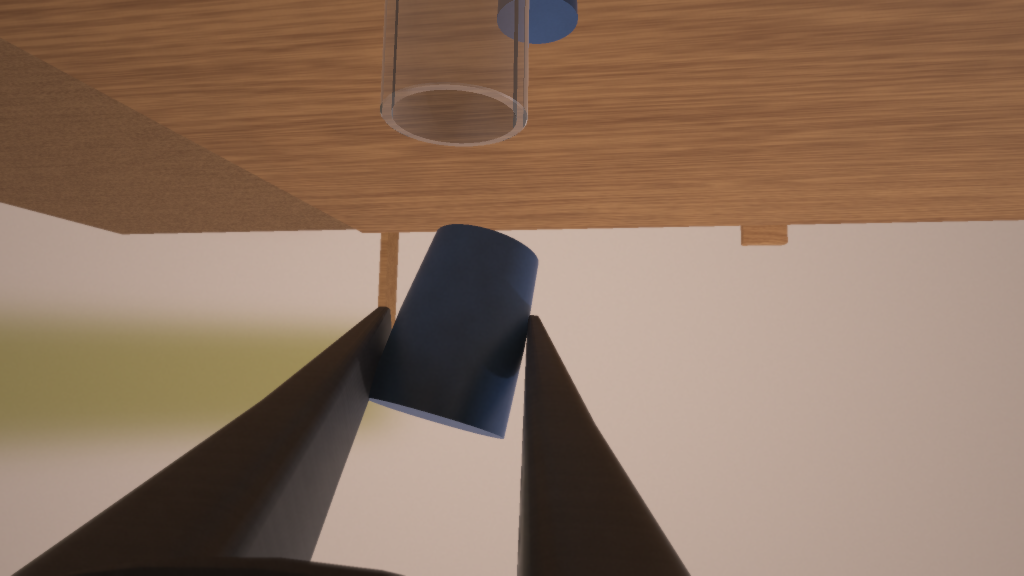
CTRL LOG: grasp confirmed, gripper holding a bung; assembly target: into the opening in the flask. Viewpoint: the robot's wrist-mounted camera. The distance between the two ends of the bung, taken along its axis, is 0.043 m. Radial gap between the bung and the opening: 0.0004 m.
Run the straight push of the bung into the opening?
Not yet. Tilt the bung's back end 15.3 deg to the right and 9.8 deg further from the camera, pivoting on its leading end. Move the bung 9 mm to the left. Then push it straight in.
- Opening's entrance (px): (454, 119)
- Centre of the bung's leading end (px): (487, 249)
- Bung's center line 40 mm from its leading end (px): (438, 405)
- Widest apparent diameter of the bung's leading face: 106 px
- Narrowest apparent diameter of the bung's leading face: 38 px
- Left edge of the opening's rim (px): (392, 116)
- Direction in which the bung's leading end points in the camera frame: [0.27, -0.92, 0.29]
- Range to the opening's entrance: 15.1 cm
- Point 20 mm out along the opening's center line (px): (452, 195)
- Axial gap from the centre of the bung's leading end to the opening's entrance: 34 mm
